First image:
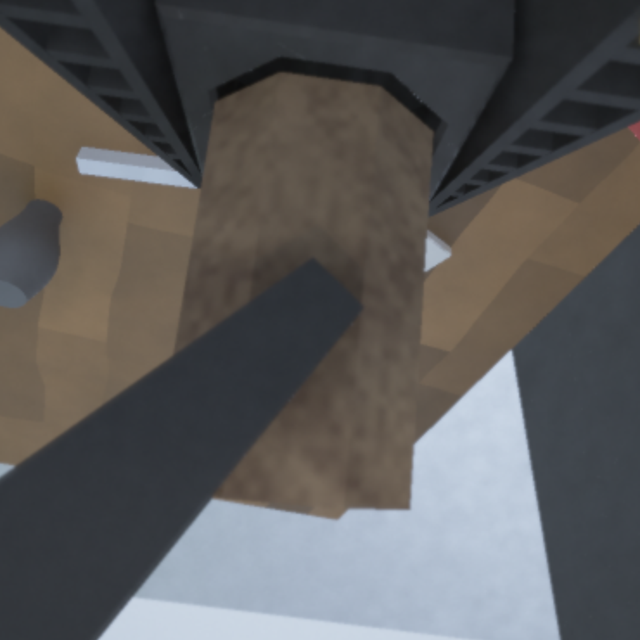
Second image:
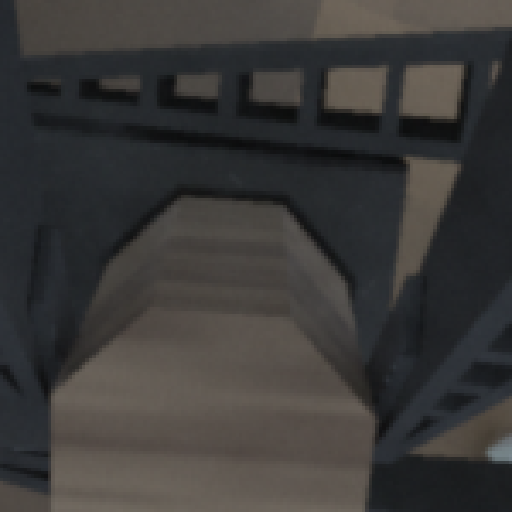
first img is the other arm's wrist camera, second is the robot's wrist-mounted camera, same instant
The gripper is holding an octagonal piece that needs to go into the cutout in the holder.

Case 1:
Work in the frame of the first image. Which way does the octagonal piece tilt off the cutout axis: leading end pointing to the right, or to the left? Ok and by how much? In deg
0 deg
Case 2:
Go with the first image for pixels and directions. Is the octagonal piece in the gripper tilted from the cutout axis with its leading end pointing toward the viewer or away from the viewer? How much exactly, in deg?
0 deg
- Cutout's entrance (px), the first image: (326, 133)
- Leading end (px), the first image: (322, 139)
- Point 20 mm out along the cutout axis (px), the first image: (313, 245)
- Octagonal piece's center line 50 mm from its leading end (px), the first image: (287, 448)
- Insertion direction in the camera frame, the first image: [0.10, -0.96, 0.27]
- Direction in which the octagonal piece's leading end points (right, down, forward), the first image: [0.09, -0.96, 0.27]
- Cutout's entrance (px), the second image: (224, 322)
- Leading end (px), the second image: (224, 321)
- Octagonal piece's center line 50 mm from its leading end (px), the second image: (212, 448)
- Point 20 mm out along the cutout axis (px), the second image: (221, 363)
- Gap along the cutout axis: 1.3 mm
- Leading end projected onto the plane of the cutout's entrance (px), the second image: (224, 318)
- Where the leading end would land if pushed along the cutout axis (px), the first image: (323, 133)
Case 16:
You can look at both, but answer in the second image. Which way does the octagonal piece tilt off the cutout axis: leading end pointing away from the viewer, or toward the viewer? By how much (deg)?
0 deg
